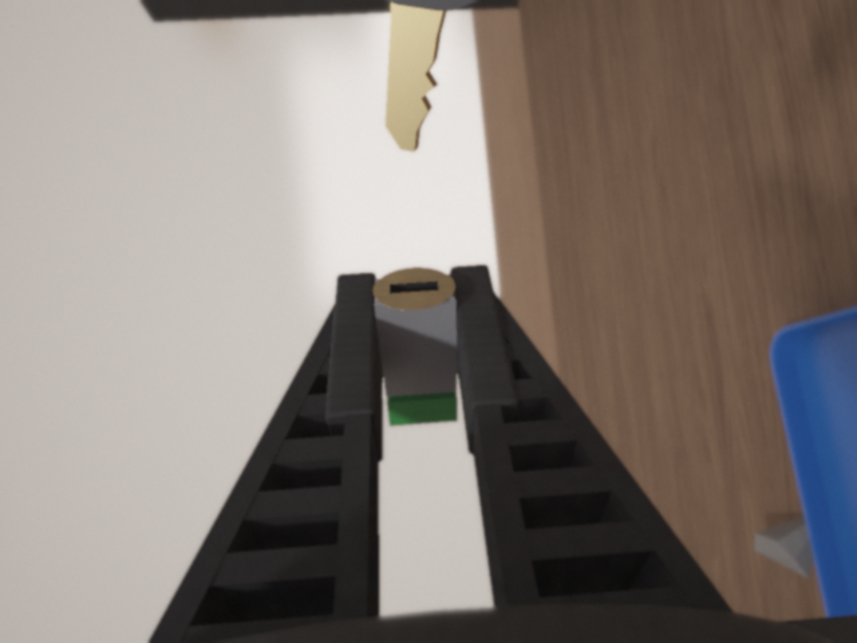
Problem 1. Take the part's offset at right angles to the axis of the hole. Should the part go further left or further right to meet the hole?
left
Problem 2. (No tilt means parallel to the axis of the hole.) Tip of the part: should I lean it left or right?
Right.
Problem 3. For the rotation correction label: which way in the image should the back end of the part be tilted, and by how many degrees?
Left, 8°
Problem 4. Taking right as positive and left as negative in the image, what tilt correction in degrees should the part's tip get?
8°
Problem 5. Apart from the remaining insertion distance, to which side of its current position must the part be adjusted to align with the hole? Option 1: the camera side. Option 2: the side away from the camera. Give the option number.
1
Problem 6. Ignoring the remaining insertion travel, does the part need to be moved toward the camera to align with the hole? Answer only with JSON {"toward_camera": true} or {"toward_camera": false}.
{"toward_camera": true}
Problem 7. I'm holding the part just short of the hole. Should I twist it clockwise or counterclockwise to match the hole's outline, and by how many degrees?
Counterclockwise, 20 degrees.
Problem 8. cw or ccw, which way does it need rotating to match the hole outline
ccw
